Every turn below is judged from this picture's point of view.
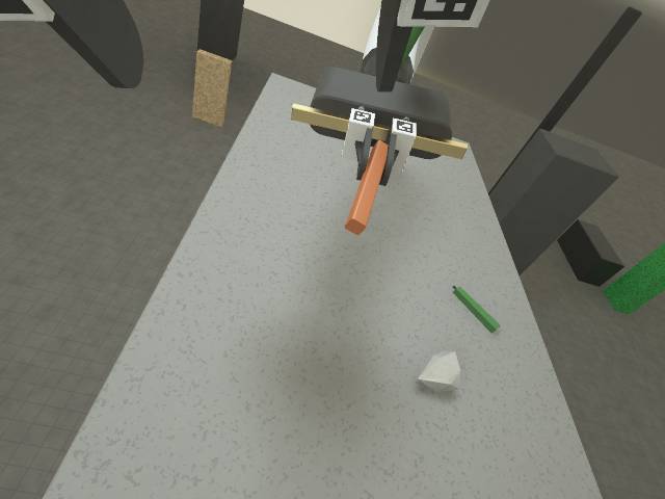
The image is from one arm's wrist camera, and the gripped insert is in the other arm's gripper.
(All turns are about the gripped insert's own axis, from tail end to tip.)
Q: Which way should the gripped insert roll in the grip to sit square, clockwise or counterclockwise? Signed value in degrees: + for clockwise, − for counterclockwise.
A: -17.5
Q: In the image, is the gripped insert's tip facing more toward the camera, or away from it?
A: toward
